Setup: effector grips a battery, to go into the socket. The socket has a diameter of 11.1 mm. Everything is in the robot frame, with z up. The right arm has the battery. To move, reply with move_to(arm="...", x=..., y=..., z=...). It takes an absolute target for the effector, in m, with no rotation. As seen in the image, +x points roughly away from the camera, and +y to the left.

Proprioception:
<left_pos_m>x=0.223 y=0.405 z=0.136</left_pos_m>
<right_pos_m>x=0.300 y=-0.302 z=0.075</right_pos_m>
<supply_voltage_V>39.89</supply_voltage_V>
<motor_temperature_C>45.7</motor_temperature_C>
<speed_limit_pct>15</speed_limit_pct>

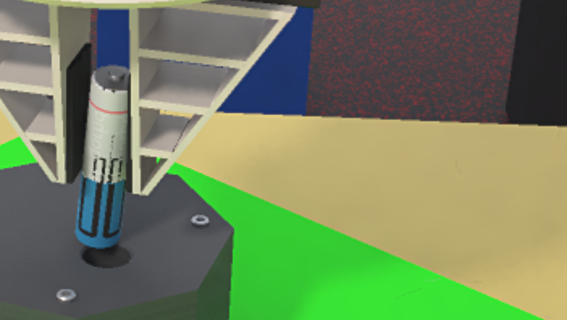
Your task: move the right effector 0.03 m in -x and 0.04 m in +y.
move_to(arm="right", x=0.270, y=-0.262, z=0.075)
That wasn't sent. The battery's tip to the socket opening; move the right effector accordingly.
move_to(arm="right", x=0.293, y=-0.304, z=0.074)
